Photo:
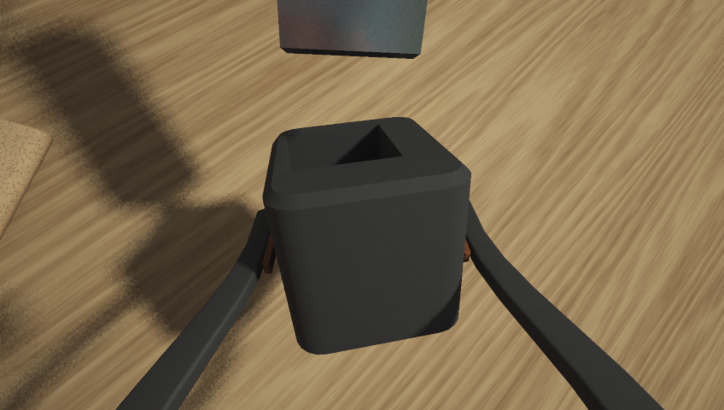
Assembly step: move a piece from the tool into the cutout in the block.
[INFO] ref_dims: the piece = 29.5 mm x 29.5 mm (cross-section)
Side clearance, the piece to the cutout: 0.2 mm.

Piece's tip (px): (348, 48)
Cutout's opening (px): (337, 144)
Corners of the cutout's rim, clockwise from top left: (285, 135), (378, 124), (402, 156), (282, 171)
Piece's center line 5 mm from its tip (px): (349, 25)
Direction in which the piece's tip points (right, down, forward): [-0.05, 0.86, 0.52]

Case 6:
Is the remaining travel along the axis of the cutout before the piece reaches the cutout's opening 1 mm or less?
No
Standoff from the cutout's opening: 24.5 mm
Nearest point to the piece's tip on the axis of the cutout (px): (326, 49)
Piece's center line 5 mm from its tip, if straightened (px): (346, 25)
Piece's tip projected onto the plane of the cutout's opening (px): (356, 142)

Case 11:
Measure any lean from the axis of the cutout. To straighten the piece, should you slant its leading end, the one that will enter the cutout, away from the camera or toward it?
toward

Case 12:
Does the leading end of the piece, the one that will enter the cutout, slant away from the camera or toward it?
away

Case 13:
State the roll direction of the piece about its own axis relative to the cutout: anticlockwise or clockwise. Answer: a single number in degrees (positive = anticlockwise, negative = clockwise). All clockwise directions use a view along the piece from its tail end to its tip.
-6

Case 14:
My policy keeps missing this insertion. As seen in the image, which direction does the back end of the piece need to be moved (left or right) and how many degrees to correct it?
Left, 7 degrees

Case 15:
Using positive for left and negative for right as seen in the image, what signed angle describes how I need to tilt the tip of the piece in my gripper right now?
-7°
